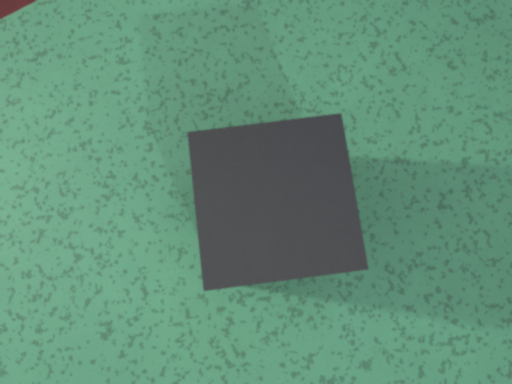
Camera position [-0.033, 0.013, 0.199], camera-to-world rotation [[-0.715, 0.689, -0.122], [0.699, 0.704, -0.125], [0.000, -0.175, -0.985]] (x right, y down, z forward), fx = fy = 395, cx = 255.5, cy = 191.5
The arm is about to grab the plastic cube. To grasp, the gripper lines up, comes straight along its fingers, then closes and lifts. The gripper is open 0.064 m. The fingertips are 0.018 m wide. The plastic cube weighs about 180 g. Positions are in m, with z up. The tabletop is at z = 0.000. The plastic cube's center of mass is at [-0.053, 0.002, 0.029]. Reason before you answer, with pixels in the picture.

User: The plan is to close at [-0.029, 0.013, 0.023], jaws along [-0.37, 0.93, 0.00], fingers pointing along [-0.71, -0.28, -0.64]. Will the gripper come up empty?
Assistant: Open fingertips: [182, 237] and [316, 298]
Their height above the table: 0.023 m
Way in: clear.
The fingers overlap it by 0.023 m from their tips.
They meet a corner or a slope.
That's too steep for friction to hold.
Answer: Yes.
